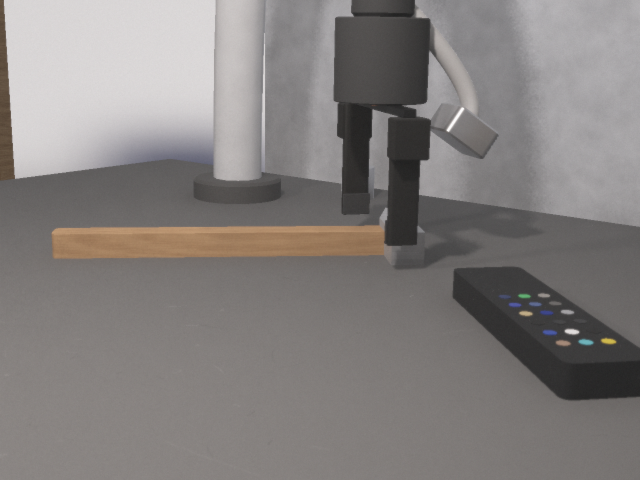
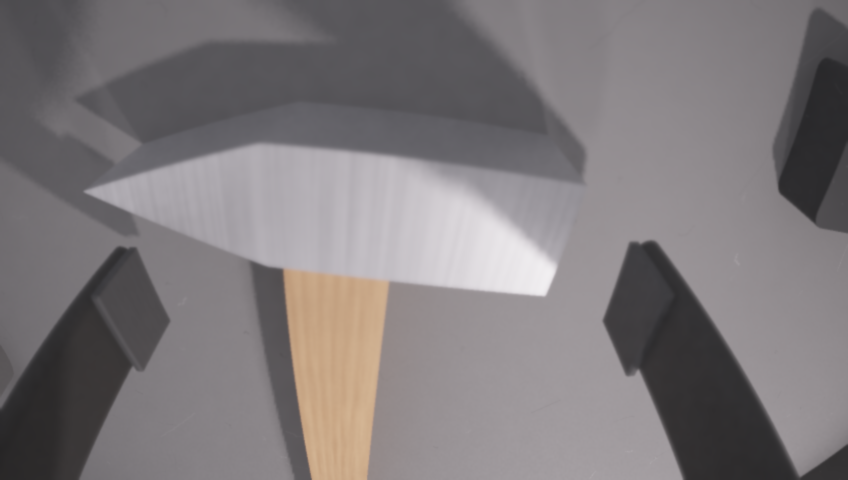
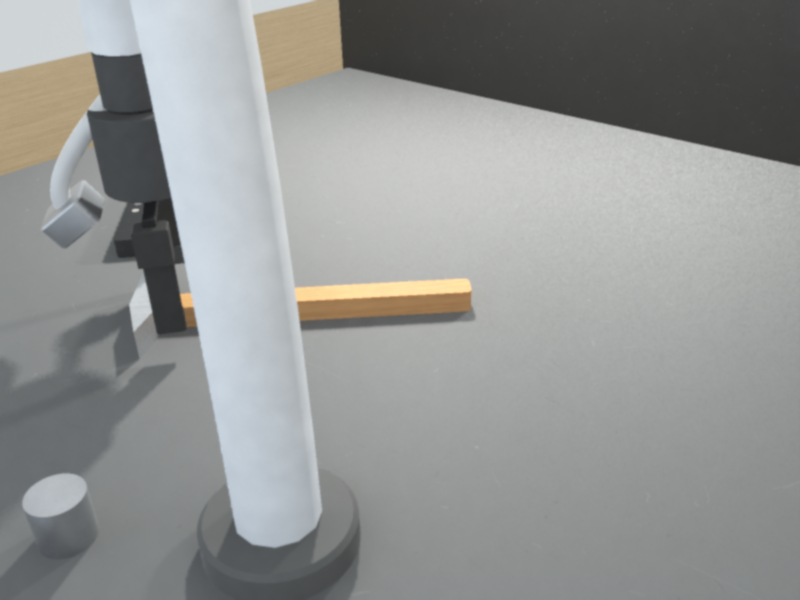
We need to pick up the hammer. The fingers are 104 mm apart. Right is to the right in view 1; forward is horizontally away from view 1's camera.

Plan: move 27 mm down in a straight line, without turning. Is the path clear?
No
